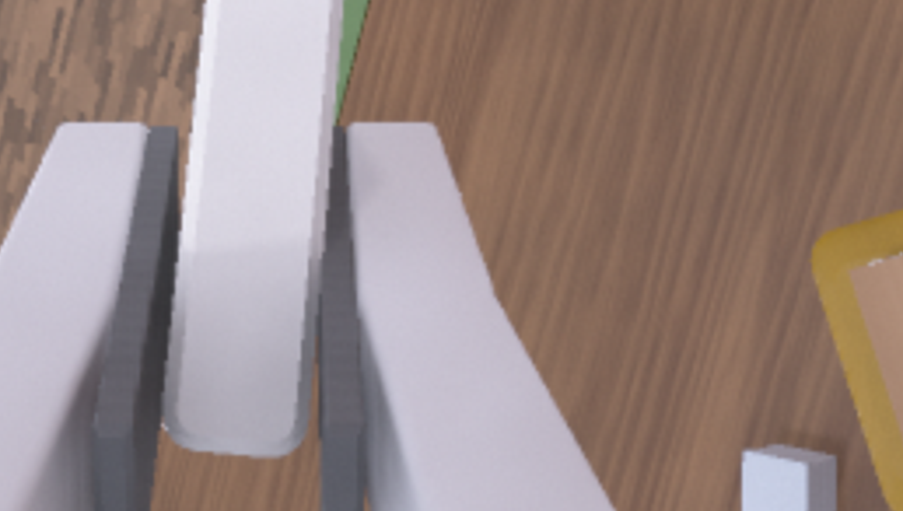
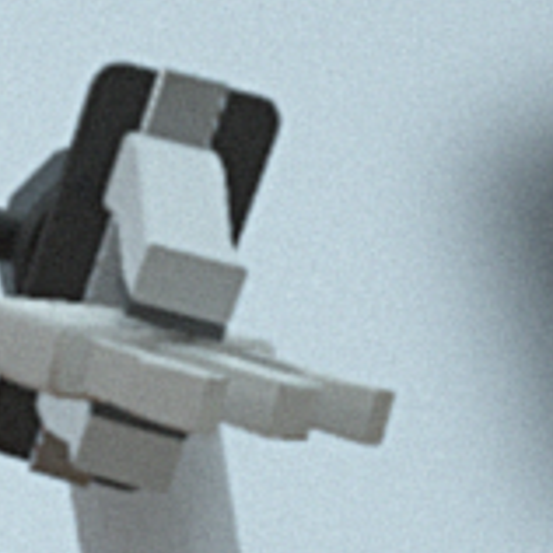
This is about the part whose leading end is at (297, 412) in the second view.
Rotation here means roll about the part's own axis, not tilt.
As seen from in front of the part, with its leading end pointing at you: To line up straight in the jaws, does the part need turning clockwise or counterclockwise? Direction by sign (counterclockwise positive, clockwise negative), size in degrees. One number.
-5
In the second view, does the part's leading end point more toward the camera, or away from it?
Toward
